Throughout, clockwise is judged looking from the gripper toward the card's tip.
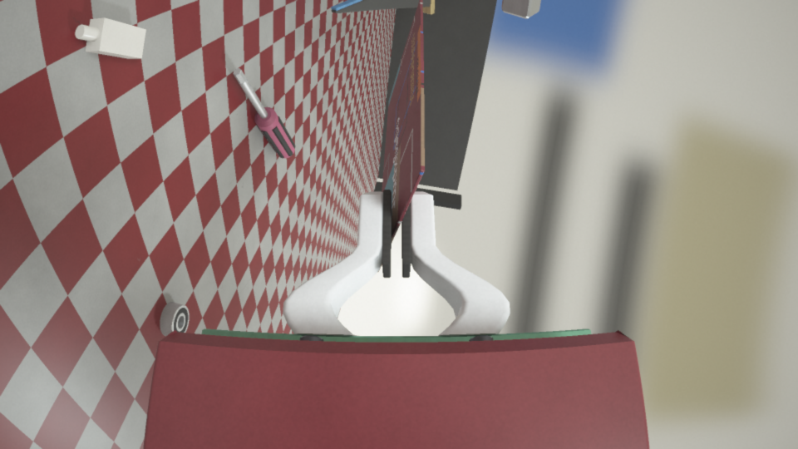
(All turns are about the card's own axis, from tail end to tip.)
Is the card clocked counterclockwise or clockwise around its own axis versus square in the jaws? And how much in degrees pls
13 deg clockwise
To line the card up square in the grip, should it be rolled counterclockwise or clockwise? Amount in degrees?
13 deg counterclockwise
